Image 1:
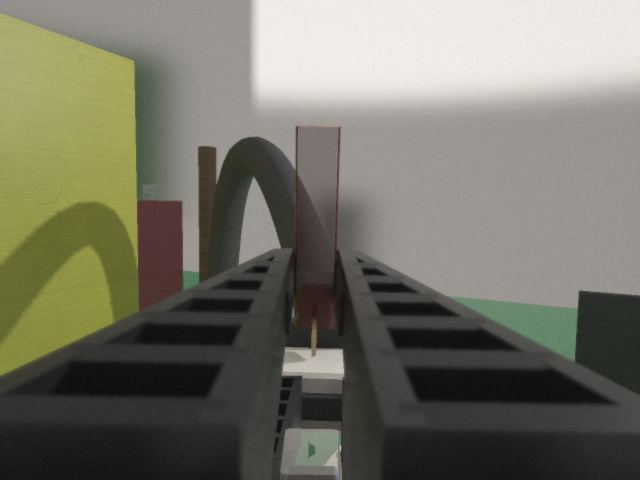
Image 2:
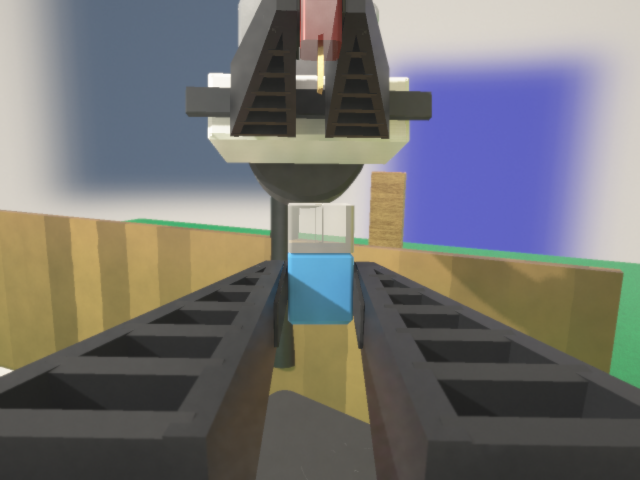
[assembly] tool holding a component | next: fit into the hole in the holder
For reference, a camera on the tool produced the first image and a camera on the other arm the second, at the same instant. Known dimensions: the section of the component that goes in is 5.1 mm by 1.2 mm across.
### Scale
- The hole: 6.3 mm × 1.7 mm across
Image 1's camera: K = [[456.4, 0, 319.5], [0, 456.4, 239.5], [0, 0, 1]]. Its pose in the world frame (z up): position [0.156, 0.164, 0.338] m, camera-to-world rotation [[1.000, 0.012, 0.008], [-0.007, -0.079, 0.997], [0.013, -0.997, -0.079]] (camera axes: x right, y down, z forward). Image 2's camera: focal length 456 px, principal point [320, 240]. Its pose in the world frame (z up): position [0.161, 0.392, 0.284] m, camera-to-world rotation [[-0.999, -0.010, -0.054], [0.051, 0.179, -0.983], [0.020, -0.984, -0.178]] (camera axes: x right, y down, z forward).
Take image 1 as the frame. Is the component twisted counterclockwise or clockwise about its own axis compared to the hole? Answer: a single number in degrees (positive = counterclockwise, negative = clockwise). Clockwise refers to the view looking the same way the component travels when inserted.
0
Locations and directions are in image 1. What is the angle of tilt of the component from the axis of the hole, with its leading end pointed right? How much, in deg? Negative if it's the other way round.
0
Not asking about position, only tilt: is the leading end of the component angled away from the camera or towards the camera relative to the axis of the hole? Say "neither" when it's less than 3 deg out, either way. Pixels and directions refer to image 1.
away
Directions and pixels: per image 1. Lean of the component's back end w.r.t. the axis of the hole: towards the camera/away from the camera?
towards
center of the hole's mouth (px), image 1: [311, 449]
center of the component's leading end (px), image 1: [313, 352]
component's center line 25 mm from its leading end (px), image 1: [315, 260]
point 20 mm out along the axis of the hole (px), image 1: [313, 378]
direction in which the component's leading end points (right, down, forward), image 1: [-0.02, 0.96, 0.28]
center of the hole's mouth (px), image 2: [319, 204]
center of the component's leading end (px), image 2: [320, 91]
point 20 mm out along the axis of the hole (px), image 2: [320, 120]
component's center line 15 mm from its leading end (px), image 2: [320, 29]
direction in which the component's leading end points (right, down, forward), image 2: [0.00, 1.00, -0.03]
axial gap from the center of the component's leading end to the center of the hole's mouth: 27.0 mm
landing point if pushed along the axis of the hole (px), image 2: [319, 204]
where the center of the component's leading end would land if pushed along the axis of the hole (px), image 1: [311, 449]
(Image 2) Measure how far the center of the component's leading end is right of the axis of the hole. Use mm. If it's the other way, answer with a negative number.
0.0
